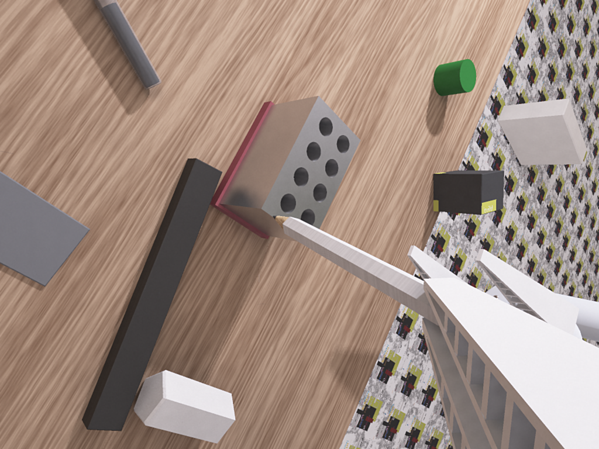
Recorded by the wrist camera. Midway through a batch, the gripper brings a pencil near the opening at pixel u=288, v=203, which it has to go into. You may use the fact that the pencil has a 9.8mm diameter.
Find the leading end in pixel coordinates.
[273, 216]

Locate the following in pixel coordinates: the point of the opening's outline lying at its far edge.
[295, 204]

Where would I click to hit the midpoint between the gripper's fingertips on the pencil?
[437, 302]

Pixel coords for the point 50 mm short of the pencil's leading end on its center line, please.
[319, 241]

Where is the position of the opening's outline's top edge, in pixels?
[289, 193]

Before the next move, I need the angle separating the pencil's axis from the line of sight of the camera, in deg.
26.8 degrees

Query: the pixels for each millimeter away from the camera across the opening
1.4

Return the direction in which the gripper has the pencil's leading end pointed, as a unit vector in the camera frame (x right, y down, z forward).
[-0.45, -0.23, 0.86]

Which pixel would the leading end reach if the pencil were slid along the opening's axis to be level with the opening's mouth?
[267, 215]

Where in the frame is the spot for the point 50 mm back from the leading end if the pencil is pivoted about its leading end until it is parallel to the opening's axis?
[340, 226]

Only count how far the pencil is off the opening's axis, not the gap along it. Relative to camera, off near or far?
Near

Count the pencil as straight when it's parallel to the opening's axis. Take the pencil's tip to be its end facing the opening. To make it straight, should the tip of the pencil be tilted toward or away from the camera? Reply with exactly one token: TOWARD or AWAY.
TOWARD

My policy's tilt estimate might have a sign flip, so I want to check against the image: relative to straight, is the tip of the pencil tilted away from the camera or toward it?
The tip is tilted away from the camera.

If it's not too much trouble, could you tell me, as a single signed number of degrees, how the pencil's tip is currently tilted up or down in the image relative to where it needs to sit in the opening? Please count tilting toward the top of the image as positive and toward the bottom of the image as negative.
+8.8°

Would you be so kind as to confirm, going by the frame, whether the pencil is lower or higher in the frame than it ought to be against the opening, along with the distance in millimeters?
Lower, 8 mm
